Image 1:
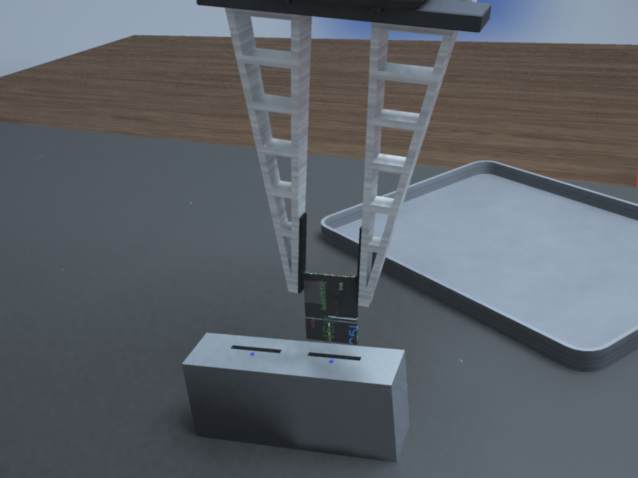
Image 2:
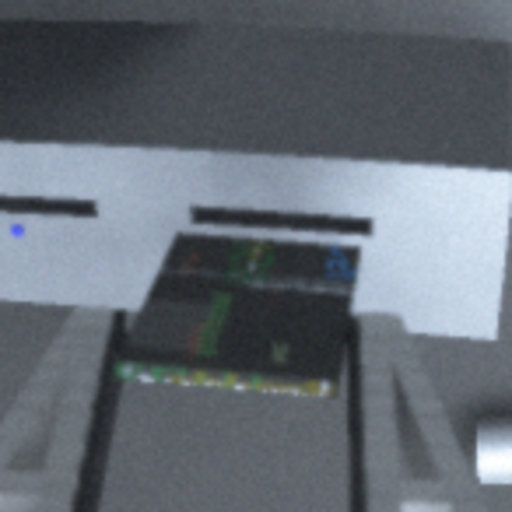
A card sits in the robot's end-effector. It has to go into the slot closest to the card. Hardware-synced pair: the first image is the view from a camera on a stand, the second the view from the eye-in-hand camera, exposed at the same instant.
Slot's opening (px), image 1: (334, 356)
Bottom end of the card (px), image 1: (332, 341)
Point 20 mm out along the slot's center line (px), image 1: (330, 318)
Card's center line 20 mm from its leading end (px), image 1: (330, 299)
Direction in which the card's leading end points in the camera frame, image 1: [0.04, 0.95, 0.32]
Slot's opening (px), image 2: (280, 220)
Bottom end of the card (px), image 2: (268, 245)
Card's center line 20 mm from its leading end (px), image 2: (243, 323)
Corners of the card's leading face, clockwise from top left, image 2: (176, 231), (361, 245), (360, 260), (177, 245)
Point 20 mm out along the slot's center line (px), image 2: (254, 309)
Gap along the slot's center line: 7.5 mm
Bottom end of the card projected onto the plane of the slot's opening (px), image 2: (277, 214)
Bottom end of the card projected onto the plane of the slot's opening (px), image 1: (333, 355)

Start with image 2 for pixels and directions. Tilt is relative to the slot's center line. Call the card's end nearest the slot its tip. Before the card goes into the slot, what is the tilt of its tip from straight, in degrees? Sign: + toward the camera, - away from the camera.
-7°

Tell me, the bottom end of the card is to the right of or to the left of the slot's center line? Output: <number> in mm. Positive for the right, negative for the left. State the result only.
-0.7

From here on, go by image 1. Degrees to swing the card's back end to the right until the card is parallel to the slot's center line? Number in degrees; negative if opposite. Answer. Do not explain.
-4

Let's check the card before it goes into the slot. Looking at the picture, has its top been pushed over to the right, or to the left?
Right
